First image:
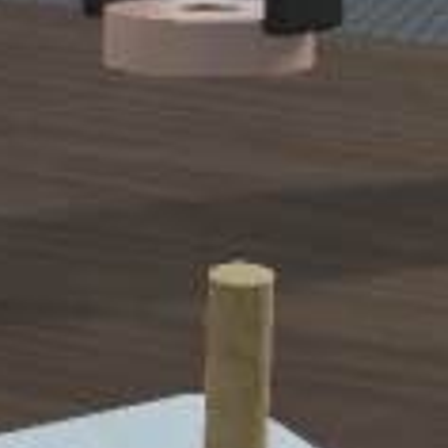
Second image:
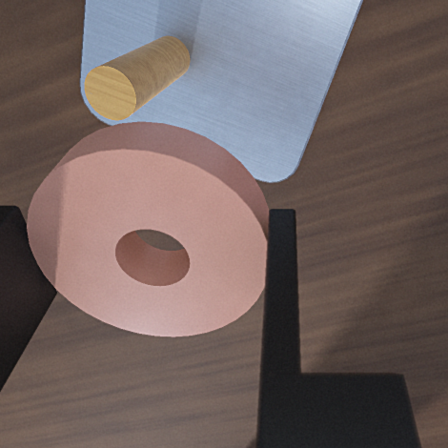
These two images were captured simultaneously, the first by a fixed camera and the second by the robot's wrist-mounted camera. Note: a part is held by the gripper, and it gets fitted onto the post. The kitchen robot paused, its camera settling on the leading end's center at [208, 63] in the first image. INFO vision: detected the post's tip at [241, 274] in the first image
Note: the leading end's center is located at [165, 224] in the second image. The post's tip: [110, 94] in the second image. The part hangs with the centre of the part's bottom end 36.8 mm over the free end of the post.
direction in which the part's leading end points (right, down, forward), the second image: [-0.02, -0.65, 0.76]

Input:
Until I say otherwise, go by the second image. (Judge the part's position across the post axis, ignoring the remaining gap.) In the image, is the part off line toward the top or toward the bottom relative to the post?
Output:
Toward the bottom

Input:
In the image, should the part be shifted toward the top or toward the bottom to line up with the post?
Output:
Toward the top
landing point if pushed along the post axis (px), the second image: [206, 159]
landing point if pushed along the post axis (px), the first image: [202, 228]
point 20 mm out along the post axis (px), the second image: [73, 116]

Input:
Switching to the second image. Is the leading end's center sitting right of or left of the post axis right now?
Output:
right
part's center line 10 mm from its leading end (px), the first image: [208, 16]

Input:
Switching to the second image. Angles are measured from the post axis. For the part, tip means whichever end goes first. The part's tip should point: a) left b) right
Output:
b

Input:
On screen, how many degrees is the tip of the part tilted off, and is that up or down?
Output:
5°, up

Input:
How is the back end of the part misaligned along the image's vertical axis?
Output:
Tilted down
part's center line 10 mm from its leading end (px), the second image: [154, 253]

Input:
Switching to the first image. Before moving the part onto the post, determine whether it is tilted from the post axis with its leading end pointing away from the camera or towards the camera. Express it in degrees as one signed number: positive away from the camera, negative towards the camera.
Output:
-7
